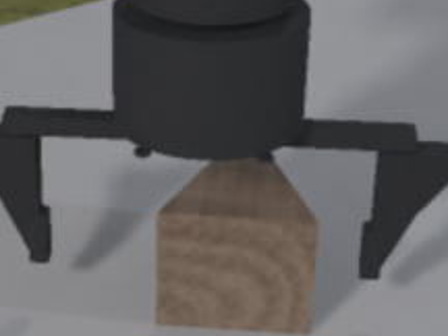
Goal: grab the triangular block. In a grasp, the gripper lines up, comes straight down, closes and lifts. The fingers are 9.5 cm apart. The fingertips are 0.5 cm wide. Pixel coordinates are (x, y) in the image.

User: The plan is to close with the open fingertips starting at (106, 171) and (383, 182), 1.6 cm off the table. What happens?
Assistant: The fingers miss it, and close on air.
